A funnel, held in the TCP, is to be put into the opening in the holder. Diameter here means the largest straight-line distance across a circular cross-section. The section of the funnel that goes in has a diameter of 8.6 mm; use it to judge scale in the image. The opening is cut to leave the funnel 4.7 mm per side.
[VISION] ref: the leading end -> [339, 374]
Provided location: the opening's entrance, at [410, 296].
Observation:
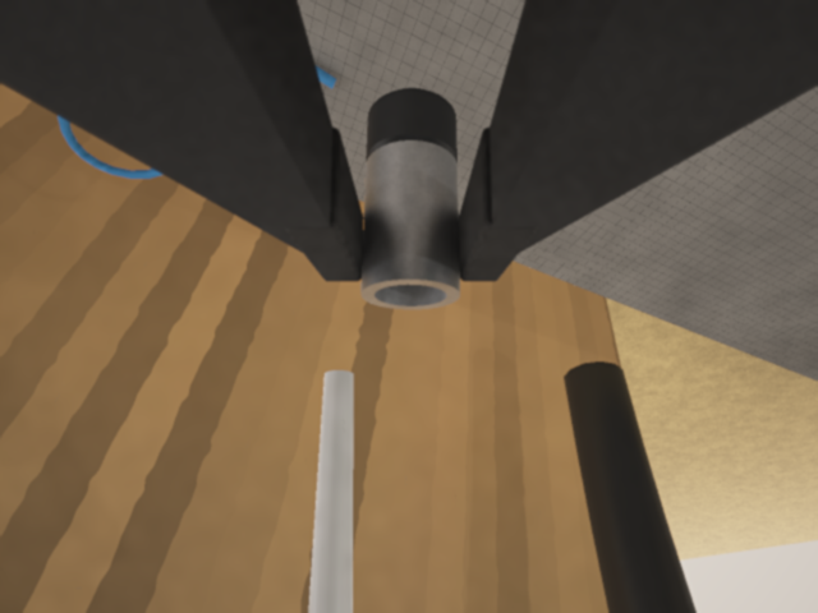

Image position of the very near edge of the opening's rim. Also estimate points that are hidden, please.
[413, 284]
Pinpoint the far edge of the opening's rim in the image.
[407, 306]
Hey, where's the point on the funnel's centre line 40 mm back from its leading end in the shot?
[332, 562]
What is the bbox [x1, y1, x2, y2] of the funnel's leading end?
[324, 370, 353, 378]
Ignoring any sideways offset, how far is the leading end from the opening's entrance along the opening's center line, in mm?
19 mm
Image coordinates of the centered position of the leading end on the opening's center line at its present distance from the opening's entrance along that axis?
[409, 374]
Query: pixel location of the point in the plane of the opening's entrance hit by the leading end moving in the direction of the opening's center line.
[342, 297]
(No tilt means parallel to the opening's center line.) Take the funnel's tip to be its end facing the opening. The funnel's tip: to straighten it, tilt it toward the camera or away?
Toward, by 9°.
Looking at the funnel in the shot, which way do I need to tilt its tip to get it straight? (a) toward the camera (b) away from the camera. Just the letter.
a
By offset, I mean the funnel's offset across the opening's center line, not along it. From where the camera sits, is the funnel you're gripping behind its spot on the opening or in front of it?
Behind
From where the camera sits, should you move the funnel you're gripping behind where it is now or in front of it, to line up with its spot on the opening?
In front
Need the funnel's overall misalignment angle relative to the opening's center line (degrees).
9°
